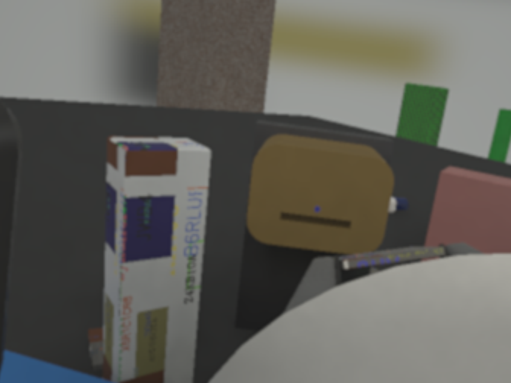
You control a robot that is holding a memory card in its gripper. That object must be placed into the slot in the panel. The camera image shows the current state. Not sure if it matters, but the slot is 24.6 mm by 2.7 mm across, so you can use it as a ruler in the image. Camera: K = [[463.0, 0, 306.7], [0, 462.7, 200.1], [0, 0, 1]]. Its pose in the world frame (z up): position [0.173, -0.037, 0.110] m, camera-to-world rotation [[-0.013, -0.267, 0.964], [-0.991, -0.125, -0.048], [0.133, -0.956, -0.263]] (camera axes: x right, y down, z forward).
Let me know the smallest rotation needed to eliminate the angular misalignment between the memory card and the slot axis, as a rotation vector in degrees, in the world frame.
[0, -21, 1]
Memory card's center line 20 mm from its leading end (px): (384, 257)
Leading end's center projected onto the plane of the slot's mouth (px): (363, 230)
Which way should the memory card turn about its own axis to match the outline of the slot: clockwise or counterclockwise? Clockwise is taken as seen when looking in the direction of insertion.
Clockwise
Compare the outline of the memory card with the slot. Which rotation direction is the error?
Counterclockwise
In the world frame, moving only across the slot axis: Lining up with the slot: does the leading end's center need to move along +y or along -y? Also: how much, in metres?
0.0171 m +y
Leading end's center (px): (372, 255)
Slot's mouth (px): (315, 220)
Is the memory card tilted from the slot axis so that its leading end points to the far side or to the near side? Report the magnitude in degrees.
21 degrees to the far side
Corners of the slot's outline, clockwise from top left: (280, 212), (351, 221), (350, 228), (279, 219)
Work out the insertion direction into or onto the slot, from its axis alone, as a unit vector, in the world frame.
[1.00, -0.02, 0.00]
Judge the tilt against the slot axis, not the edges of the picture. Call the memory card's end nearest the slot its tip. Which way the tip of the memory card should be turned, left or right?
It should be turned to the right.
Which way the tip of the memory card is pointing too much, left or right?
It points too much to the left.
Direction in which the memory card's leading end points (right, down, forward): [-0.02, 0.10, 0.99]
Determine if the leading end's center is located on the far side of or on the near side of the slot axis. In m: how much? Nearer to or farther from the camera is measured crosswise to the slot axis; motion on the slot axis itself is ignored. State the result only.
0.0071 m to the far side
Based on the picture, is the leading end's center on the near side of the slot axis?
No
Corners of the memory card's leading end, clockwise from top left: (332, 257), (411, 247), (412, 254), (333, 264)
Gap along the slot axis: 0.0231 m
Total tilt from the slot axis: 21 degrees
